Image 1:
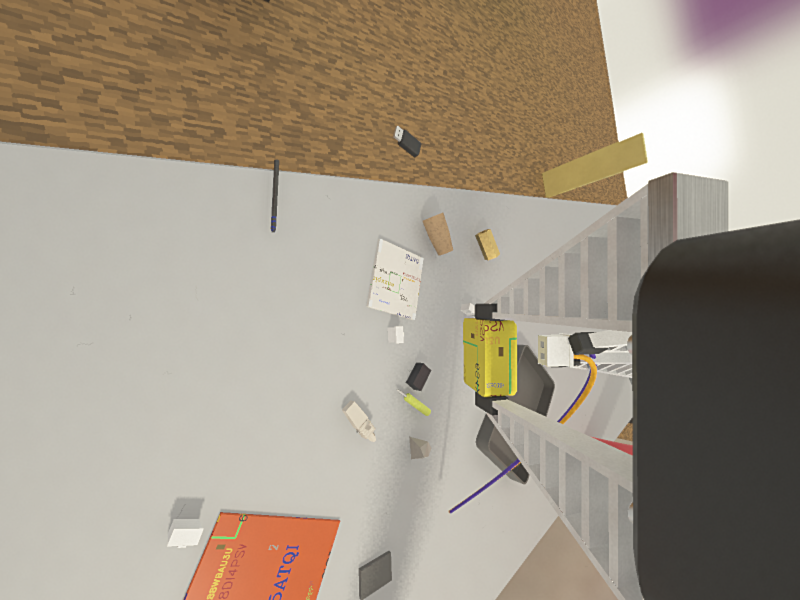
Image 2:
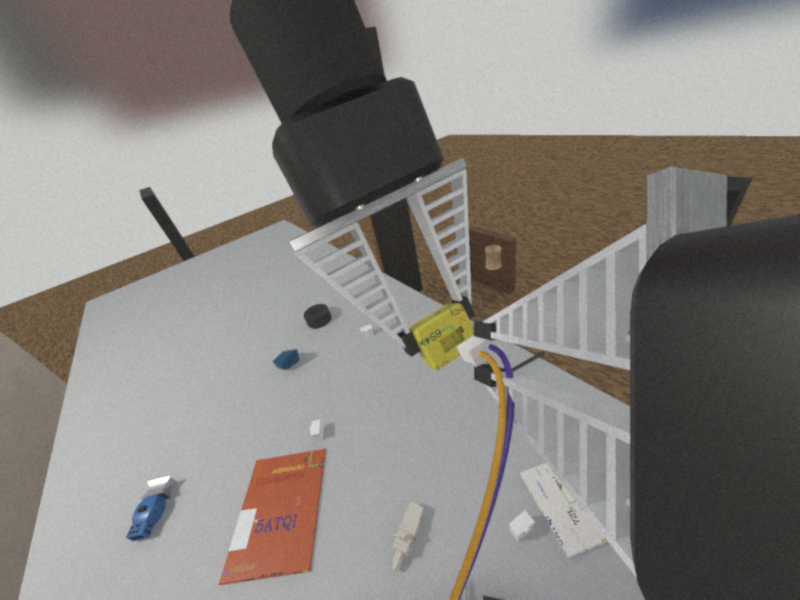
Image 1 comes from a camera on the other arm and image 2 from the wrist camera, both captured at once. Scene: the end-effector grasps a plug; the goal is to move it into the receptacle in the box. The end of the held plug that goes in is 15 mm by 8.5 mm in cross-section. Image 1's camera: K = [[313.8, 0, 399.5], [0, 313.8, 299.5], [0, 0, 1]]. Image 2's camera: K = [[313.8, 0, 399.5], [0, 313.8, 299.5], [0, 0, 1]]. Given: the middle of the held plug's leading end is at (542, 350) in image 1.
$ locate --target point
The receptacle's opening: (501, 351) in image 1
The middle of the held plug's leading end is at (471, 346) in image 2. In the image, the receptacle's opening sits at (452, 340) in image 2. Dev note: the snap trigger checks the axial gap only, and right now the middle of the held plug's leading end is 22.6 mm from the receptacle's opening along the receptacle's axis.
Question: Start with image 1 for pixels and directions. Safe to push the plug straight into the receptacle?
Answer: Yes. It's lined up and straight, so slide it straight in.
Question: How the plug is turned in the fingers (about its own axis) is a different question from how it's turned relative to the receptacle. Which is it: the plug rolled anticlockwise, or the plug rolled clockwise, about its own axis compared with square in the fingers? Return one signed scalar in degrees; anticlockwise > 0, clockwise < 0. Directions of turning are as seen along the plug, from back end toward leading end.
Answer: +29
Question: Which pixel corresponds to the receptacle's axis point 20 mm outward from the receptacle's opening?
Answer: (537, 350)
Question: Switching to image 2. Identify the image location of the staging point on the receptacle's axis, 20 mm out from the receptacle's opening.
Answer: (468, 345)
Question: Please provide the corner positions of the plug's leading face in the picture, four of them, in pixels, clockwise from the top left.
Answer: (456, 346), (478, 331), (485, 345), (463, 360)
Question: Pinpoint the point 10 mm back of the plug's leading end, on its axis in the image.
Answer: (481, 348)
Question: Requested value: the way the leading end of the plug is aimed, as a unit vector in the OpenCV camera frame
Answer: [-0.29, 0.00, 0.96]
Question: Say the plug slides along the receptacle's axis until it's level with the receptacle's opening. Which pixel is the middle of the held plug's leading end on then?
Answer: (452, 340)
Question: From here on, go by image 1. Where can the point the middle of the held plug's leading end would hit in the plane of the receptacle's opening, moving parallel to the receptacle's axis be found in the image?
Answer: (501, 351)
